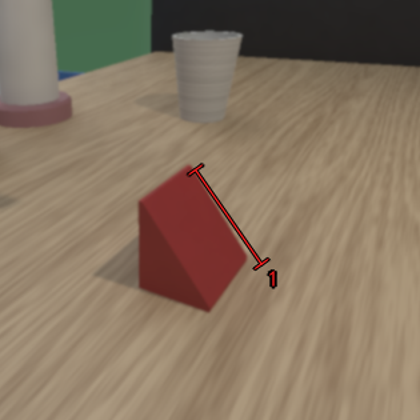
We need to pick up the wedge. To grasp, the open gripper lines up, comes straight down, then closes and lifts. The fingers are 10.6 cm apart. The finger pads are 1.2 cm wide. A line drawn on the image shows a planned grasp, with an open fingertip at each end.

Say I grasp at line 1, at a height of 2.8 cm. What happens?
It slips out as the fingers close.
